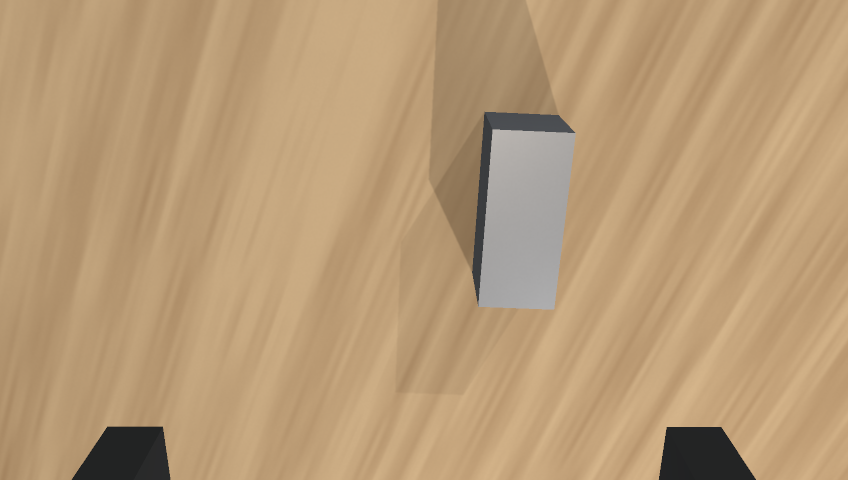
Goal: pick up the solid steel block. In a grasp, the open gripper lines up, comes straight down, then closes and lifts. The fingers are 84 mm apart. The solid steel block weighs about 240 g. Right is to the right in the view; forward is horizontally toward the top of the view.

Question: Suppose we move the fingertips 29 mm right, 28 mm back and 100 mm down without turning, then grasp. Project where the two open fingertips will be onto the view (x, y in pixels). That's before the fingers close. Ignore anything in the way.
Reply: (376, 325) and (642, 325)

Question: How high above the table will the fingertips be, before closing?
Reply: 14 mm

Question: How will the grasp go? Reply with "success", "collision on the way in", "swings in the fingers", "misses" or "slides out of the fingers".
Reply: misses

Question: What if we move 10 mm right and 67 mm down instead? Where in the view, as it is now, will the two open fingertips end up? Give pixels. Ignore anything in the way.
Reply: (291, 287) and (617, 288)

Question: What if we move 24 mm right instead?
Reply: (308, 450) and (798, 450)

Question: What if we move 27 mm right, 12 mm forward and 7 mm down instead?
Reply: (327, 364) and (808, 365)
